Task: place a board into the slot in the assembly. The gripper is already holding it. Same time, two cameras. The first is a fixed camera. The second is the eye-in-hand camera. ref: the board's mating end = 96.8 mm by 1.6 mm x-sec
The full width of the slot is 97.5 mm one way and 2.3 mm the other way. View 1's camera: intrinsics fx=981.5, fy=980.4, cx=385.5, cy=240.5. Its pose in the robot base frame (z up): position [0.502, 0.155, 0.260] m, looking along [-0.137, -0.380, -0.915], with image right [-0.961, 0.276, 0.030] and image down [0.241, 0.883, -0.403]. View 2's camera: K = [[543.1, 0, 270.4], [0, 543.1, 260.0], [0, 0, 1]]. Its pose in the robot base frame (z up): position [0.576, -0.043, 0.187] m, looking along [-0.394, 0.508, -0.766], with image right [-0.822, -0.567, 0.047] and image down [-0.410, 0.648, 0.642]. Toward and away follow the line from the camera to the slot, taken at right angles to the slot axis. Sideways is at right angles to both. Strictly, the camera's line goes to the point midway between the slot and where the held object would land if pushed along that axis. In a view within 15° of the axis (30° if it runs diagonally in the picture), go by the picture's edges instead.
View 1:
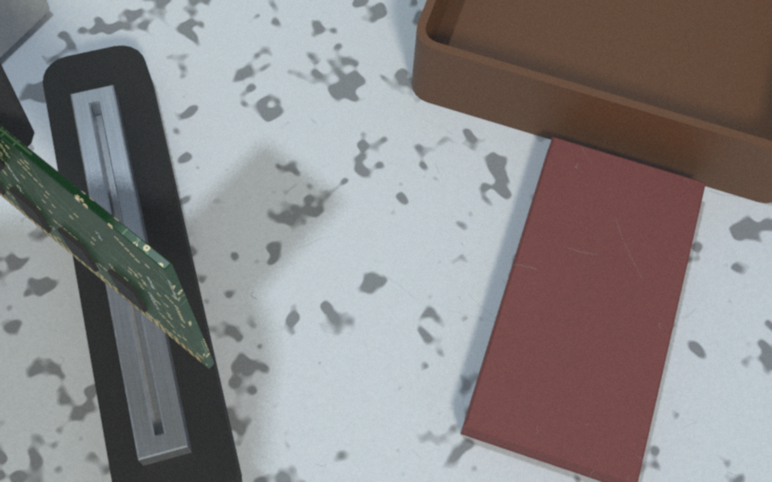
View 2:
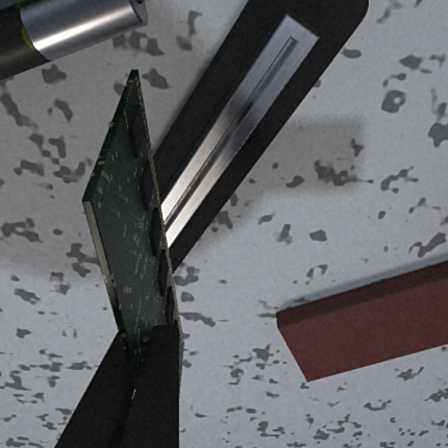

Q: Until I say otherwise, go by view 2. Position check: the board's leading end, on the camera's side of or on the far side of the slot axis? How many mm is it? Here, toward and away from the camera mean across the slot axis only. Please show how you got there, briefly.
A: View 2: leading end at (163, 232), slot at (210, 160)
View 1: leading end at (51, 233), slot at (124, 256)
Let g be the gap along the axis, d the offset away from view 2's camera, and s the offset to the right in view 2
s ≈ -12.0 mm
In view 2 it looks 22.1 mm out along the axis: 0.49 g + 0.87 d + 0.05 s = 22.1
In view 1 it looks 12.1 mm out along the axis: 0.44 g - 0.89 d + 0.12 s = 12.1
Solving: g = 39.1 mm, d = 4.1 mm
=> Far side, 4.1 mm
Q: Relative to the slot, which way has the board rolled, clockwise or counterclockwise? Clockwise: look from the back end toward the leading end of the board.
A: Counterclockwise
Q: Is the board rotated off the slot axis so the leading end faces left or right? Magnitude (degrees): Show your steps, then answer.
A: Leading end at (163, 232)
30 mm back along its center line: (151, 305)
If it were straight, that would be at (150, 305)
The difference has a component of 0.8 px right
At about 4.08 px/mm, that's 0.8 / 4.08 = 0.2 mm
Its back end leans asin(0.2 / 30) = 0° that way
=> 0 deg
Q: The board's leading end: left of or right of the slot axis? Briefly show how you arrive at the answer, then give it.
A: Leading end at (163, 232), slot at (210, 160)
Gap along the axis ≈ 38.8 mm
Pushed straight in, it lands at (174, 165)
Its miss has a component of 35.2 px left
Scale that way ≈ 2.92 px/mm
Offset = 35.2 / 2.92 = 12.1 mm
=> Left
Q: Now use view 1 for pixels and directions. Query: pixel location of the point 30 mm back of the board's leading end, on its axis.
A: (8, 169)
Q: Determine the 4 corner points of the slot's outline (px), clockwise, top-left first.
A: (91, 109), (99, 107), (162, 425), (153, 427)
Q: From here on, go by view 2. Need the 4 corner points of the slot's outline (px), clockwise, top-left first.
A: (287, 43), (293, 47), (152, 251), (146, 248)
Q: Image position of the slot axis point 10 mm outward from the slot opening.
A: (209, 175)
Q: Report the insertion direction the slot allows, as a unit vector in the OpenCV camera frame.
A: [-0.05, -0.64, 0.77]
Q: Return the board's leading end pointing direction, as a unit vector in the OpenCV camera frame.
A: [-0.05, -0.64, 0.76]
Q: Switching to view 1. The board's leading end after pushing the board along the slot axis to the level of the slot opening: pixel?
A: (93, 294)
